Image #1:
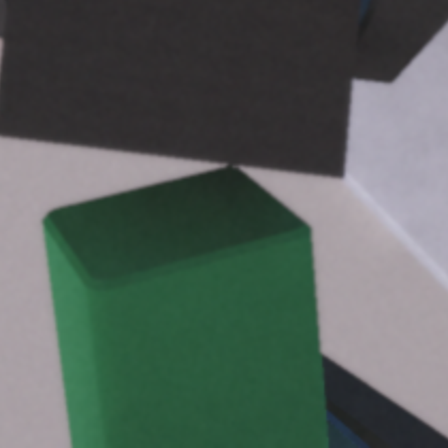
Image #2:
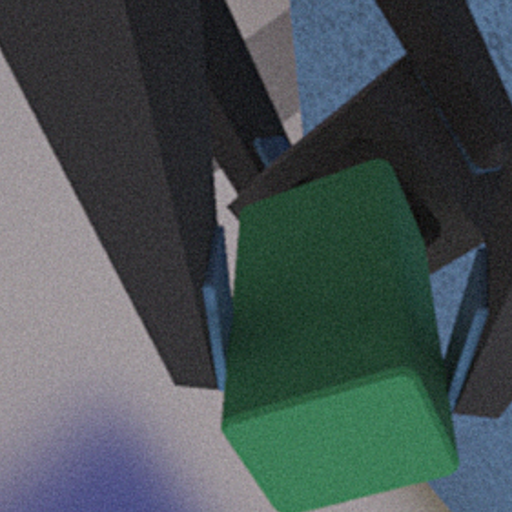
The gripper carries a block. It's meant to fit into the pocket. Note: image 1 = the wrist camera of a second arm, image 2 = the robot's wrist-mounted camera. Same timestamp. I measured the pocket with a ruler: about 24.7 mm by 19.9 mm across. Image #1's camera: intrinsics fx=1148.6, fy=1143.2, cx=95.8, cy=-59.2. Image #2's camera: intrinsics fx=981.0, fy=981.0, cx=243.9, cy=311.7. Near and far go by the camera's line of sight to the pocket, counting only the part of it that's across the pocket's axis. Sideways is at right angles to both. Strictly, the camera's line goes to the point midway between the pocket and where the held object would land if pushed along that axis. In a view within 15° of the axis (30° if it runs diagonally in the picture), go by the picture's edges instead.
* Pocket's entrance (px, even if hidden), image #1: [166, 151]
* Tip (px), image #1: [171, 217]
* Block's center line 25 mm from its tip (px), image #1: [193, 431]
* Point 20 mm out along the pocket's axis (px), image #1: [144, 347]
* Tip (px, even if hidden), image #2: [332, 229]
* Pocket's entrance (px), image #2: [348, 223]
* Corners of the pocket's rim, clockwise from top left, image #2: [257, 213], [364, 130], [448, 233], [334, 305]
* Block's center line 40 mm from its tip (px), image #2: [340, 423]
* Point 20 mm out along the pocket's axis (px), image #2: [298, 284]
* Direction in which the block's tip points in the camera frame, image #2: [0.05, -0.64, 0.77]
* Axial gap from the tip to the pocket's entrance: 6.6 mm
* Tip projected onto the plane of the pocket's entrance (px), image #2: [348, 211]
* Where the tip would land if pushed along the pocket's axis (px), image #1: [178, 153]
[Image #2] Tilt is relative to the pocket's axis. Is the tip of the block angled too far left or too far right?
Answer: Too far left
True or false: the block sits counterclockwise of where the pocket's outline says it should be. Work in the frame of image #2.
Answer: False.
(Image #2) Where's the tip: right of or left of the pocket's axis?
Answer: Left
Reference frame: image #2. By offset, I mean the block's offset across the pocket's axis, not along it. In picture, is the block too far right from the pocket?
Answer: No
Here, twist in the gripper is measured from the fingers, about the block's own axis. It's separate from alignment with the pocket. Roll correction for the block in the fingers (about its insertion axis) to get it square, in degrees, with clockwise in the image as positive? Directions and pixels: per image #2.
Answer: 25°
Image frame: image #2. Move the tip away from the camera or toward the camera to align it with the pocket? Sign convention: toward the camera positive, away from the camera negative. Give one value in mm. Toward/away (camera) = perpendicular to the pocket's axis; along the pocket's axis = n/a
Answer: -1.6
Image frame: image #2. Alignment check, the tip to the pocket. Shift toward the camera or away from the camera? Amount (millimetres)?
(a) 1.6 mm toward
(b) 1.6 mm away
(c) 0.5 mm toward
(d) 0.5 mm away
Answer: b
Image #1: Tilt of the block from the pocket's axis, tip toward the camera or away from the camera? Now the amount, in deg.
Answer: Toward, 21°
